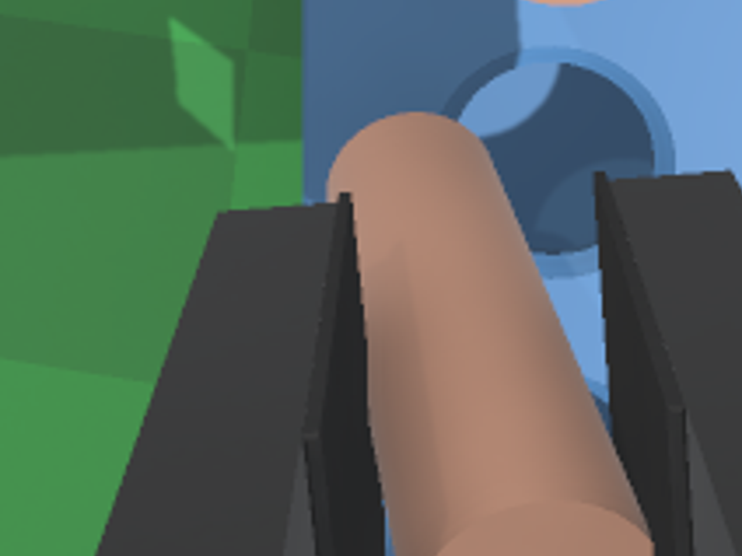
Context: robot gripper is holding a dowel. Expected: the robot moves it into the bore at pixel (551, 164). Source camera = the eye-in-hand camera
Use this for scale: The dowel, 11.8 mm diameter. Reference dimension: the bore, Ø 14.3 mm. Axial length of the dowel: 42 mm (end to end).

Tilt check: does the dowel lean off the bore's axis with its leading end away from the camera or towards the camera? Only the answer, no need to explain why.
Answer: towards
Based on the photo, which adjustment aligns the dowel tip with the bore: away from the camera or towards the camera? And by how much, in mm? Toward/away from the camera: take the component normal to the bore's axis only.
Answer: 2.4 mm towards
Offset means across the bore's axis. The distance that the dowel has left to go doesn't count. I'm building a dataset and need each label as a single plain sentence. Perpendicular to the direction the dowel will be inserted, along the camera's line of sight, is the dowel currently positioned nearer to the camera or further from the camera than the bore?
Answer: It is positioned further from the camera.
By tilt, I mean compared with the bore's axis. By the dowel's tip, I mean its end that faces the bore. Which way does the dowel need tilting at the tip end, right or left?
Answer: Right
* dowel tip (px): (411, 190)
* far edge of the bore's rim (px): (538, 259)
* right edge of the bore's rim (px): (653, 178)
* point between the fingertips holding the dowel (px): (486, 351)
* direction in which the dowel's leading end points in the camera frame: [-0.12, -0.32, 0.94]
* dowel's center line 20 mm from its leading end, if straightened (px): (381, 310)
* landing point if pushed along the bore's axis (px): (414, 178)
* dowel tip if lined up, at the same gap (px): (551, 176)
